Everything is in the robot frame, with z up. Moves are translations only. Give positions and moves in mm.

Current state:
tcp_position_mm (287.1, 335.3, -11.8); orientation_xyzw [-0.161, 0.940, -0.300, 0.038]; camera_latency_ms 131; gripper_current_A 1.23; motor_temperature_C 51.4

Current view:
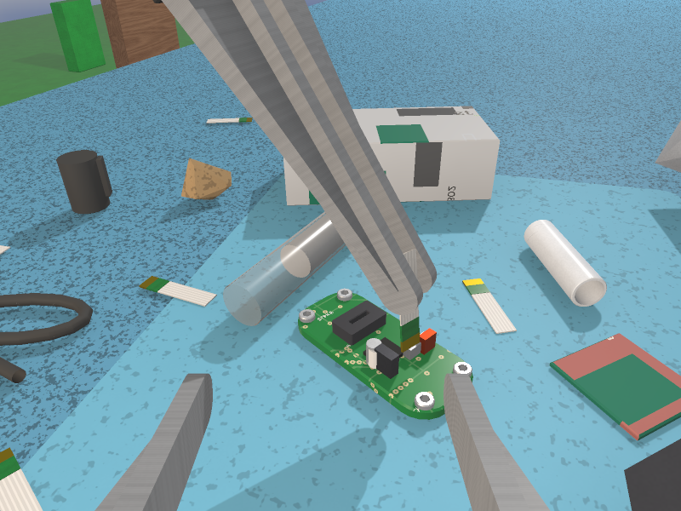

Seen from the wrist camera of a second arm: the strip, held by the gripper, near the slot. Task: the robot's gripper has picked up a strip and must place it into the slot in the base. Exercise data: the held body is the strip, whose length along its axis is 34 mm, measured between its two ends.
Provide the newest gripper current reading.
1.23 A
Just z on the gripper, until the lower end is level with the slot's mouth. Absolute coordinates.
(287.1, 335.3, -15.3)
